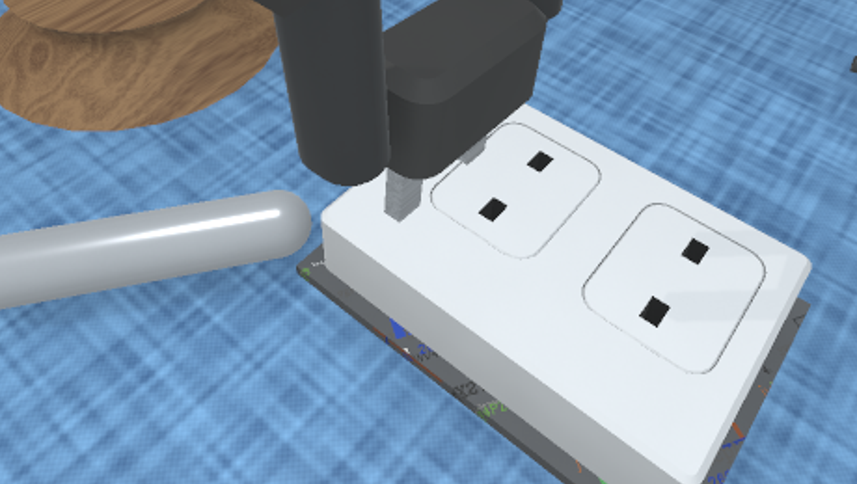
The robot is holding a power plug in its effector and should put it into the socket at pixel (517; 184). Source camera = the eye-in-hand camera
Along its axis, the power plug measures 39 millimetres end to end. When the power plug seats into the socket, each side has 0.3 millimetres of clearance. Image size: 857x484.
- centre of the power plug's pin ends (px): (436, 181)
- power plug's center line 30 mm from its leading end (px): (450, 66)
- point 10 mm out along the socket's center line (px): (521, 158)
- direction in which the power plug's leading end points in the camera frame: [-0.09, 0.80, 0.60]
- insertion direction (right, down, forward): [-0.05, 0.76, 0.65]
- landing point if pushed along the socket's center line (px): (431, 274)
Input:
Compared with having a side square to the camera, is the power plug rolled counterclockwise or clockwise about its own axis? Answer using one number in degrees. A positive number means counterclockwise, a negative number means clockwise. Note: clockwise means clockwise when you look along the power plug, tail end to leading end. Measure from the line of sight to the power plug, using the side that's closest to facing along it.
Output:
-34
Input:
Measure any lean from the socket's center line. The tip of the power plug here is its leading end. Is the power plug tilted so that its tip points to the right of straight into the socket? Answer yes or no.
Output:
no
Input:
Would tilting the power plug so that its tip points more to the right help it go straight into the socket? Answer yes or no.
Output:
yes
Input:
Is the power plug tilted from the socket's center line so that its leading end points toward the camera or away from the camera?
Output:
toward
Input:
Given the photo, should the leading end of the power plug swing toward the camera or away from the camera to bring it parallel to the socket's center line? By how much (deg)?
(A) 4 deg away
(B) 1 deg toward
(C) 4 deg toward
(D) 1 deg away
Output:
A
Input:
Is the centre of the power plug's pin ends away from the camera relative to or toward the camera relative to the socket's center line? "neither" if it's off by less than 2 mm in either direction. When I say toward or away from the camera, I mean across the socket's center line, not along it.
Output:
toward
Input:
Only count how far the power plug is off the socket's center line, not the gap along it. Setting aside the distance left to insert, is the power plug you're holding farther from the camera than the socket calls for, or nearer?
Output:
Nearer
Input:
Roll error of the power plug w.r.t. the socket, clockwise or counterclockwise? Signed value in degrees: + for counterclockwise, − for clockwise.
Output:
0
